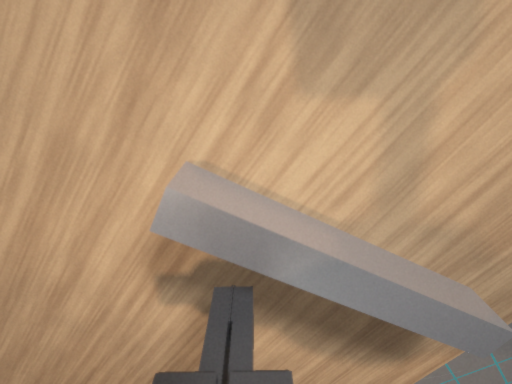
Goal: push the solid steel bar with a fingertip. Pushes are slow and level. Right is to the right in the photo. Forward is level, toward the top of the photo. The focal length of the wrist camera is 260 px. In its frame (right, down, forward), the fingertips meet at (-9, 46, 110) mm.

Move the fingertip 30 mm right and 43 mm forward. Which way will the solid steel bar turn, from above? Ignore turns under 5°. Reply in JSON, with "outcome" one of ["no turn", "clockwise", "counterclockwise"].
{"outcome": "clockwise"}
